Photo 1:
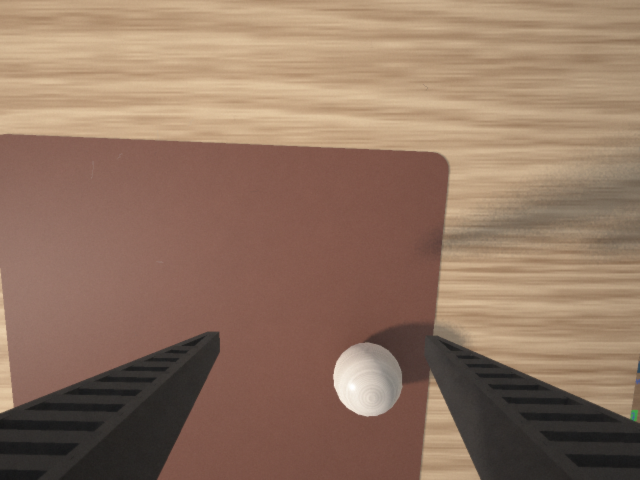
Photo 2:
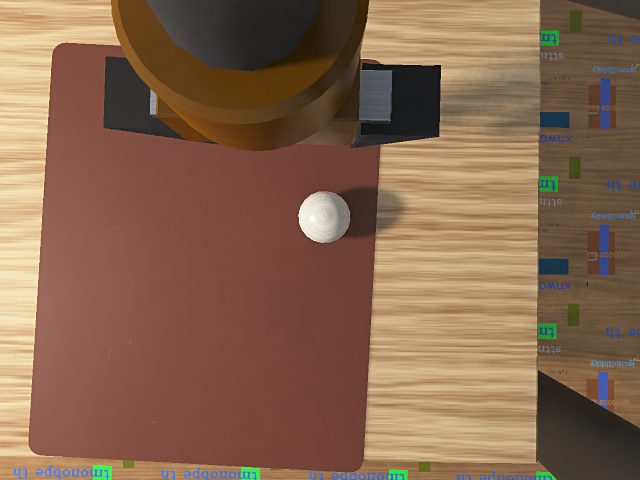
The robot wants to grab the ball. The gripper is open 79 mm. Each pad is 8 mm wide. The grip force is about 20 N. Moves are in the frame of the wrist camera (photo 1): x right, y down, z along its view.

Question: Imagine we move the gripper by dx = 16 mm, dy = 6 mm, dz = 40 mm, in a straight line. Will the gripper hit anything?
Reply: No

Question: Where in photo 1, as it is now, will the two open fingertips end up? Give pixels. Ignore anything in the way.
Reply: (274, 330) and (432, 333)

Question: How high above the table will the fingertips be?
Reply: 32 mm

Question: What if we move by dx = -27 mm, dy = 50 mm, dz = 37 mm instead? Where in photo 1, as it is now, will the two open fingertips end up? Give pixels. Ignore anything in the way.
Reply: (187, 421) and (347, 424)

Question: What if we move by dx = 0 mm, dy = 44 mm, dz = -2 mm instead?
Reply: (218, 459) and (426, 463)
